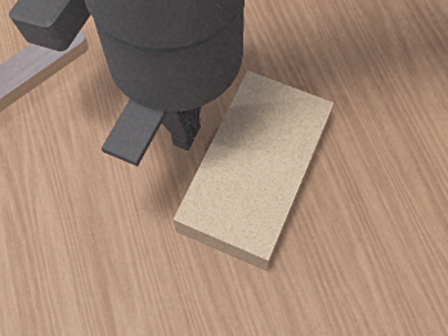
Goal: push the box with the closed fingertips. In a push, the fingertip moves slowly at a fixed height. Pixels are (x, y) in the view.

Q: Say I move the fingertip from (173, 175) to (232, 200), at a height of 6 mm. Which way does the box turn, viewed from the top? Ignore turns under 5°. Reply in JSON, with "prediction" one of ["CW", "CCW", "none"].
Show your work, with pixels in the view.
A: In the view, it goes mostly right.
The center of mass is at (256, 166).
The push's line passes below the center of mass.
Pushing right, below the center of mass, turns it counterclockwise.
Answer: {"prediction": "CCW"}
